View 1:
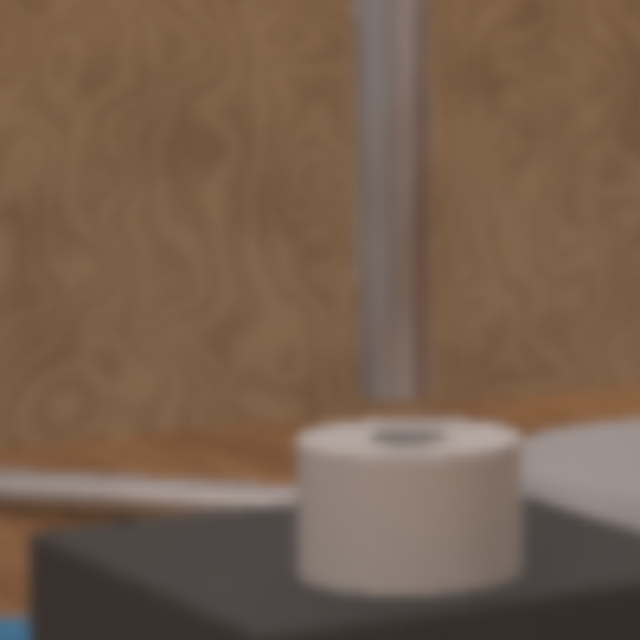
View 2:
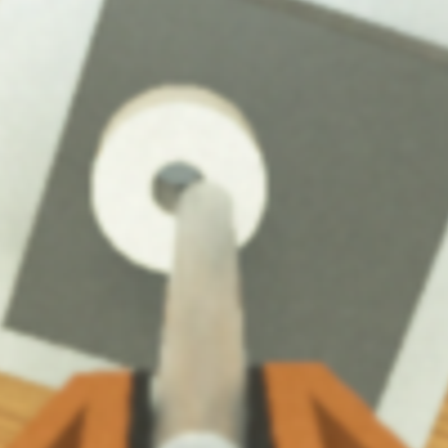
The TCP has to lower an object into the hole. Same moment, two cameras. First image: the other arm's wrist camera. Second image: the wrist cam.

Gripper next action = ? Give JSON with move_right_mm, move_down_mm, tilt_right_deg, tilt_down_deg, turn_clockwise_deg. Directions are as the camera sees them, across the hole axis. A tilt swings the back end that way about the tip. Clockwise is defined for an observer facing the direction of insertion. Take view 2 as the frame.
{"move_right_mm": -3.3, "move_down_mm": -1.7, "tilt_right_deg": 1, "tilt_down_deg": 1, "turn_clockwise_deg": 0}
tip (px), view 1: (395, 392)
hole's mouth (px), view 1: (409, 437)
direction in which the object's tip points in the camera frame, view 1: [-0.01, 0.99, 0.17]
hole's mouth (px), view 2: (179, 188)
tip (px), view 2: (206, 208)
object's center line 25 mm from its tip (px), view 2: (204, 255)
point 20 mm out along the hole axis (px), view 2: (179, 226)
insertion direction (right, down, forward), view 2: [-0.01, -0.31, 0.95]
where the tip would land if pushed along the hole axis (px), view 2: (205, 202)
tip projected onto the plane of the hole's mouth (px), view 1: (395, 431)
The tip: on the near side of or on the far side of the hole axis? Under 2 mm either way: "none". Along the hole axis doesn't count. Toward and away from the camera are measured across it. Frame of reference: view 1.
far side
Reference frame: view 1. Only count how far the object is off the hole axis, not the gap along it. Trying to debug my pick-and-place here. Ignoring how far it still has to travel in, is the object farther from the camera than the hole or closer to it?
Farther
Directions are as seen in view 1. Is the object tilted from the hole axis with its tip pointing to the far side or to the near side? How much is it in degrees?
2 deg to the far side
